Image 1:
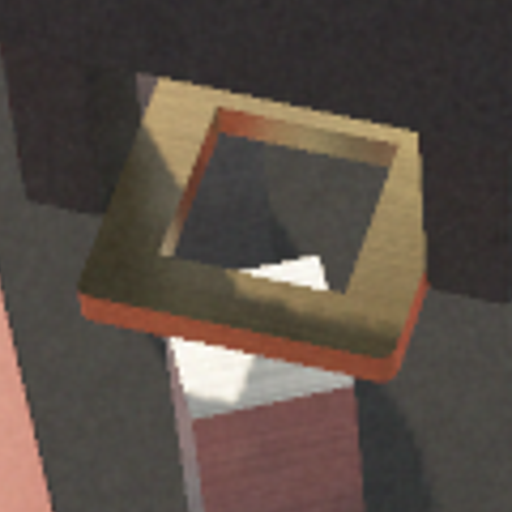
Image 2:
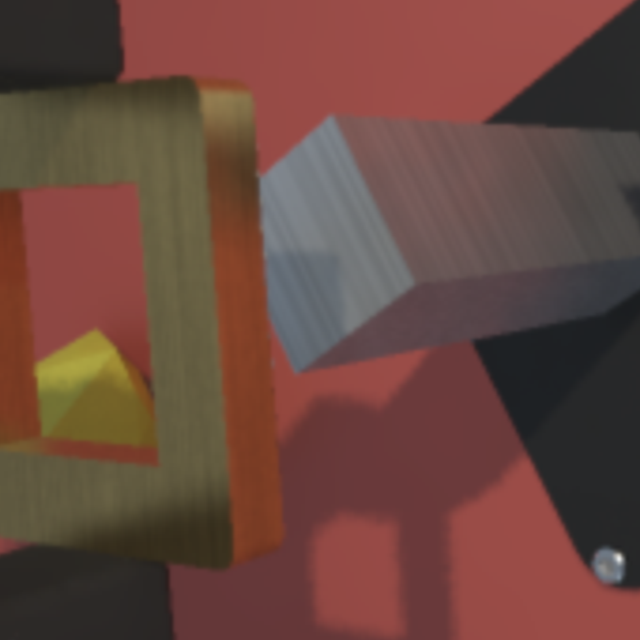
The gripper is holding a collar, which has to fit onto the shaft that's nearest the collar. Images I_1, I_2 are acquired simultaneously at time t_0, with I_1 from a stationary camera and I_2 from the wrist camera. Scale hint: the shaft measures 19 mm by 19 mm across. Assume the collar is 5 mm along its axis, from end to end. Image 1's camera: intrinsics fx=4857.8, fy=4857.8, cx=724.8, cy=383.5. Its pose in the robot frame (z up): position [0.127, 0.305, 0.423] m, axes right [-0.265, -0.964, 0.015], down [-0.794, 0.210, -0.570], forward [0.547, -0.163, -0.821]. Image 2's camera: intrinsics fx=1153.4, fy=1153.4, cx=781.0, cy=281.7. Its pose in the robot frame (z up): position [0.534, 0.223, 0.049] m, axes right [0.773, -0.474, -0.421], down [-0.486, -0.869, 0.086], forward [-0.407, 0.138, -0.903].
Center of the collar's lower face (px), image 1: (282,224)
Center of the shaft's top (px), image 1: (255,336)
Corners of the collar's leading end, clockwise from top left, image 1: (177,69), (482,132), (393,386), (77,318)
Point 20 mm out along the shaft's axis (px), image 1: (243,233)
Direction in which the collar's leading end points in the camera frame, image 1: [-0.01, 0.57, 0.82]
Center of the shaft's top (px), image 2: (313,247)
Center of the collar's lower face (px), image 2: (113,316)
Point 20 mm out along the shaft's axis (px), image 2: (125,261)
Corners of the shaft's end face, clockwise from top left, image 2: (219,213), (331,114), (415,283), (295,374)
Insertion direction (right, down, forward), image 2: [0.42, -0.09, 0.90]
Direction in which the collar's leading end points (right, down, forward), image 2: [0.42, -0.09, 0.90]
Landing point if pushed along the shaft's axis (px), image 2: (322,291)
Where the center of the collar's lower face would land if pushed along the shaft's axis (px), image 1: (294,338)

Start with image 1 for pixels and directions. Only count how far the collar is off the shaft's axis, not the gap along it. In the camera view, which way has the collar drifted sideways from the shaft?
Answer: To the right

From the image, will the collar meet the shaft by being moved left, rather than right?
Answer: Yes

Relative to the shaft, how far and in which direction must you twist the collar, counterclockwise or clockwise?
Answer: Twist it 29.4° counterclockwise.

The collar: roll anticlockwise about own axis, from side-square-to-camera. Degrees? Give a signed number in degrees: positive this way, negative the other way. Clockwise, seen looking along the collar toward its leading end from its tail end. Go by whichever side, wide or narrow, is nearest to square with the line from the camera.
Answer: -21.5

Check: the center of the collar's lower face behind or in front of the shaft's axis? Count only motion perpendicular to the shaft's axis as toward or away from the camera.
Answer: In front

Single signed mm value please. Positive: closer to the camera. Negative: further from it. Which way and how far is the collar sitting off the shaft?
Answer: 1

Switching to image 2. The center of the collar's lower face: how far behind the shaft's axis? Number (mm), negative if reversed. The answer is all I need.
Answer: -1

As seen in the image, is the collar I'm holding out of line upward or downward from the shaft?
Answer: downward

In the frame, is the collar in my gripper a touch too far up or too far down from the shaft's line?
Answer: down
